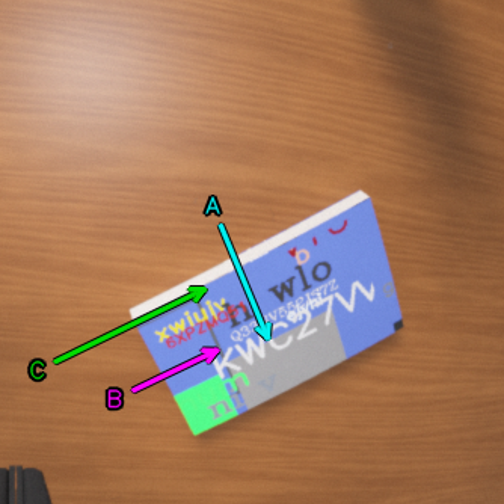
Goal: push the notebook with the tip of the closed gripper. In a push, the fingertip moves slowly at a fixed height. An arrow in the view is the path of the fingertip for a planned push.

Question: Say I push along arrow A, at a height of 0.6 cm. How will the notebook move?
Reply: It slides, and turns counterclockwise by about 15° (seen from above).
